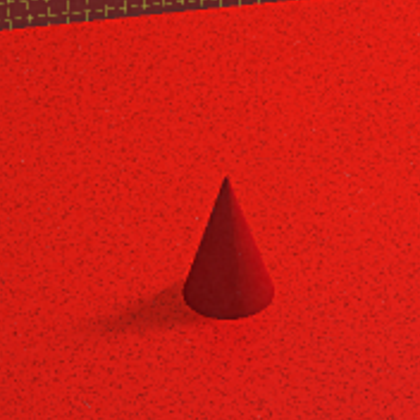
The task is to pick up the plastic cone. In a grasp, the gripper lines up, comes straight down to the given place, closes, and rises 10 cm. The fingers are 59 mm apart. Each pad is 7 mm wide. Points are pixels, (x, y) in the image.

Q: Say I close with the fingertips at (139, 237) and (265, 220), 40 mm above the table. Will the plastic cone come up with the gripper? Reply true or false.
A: true
